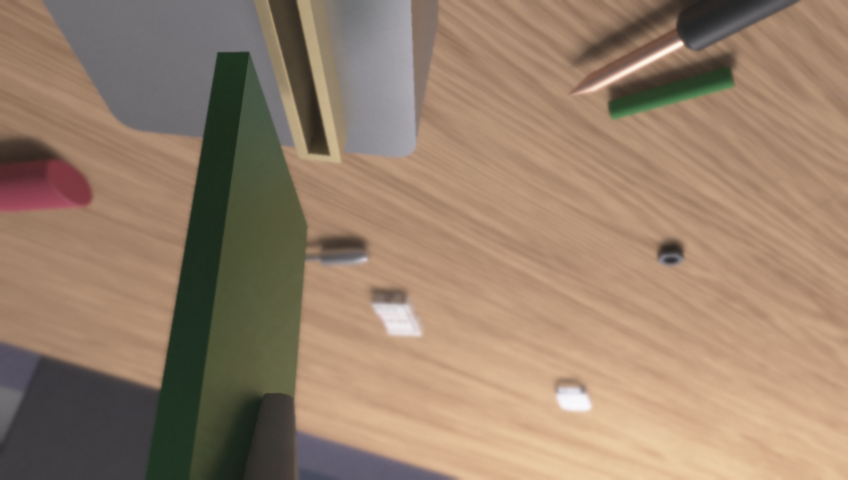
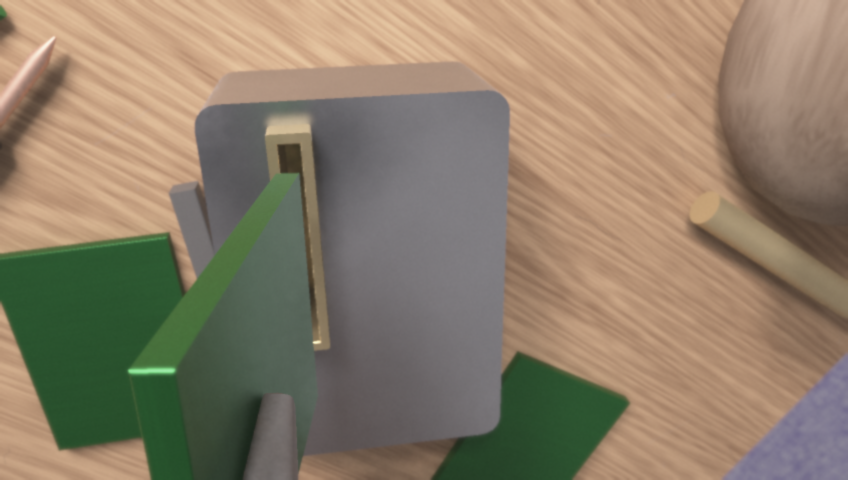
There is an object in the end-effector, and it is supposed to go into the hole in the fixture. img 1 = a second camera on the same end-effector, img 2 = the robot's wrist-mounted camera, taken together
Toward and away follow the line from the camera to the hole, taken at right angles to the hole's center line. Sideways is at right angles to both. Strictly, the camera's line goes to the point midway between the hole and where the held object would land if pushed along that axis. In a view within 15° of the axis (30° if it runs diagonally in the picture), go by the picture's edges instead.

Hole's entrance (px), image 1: (298, 69)
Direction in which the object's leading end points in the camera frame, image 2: [-0.01, -0.36, 0.93]
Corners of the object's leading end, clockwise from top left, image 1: (217, 51), (249, 50), (308, 225), (286, 225)
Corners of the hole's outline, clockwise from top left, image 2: (277, 145), (300, 143), (320, 341), (299, 343)
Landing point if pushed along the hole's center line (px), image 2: (299, 250)
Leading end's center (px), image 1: (271, 155)
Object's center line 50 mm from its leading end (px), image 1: (244, 402)
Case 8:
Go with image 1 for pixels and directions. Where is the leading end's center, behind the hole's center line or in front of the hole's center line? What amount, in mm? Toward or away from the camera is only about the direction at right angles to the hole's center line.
In front, 0.1 mm
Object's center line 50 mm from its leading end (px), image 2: (249, 417)
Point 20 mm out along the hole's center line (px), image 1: (275, 140)
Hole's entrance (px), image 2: (300, 250)
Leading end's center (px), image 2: (298, 291)
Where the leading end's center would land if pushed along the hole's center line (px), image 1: (298, 69)
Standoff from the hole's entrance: 23.8 mm
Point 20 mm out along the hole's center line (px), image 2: (299, 284)
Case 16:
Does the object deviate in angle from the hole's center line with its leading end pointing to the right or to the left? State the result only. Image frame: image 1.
Left
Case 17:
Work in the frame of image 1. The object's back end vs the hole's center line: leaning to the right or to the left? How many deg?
Right, 9.2°
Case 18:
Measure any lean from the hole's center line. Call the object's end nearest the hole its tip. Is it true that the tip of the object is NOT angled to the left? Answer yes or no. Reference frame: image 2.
yes
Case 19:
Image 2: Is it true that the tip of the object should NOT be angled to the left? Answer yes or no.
no
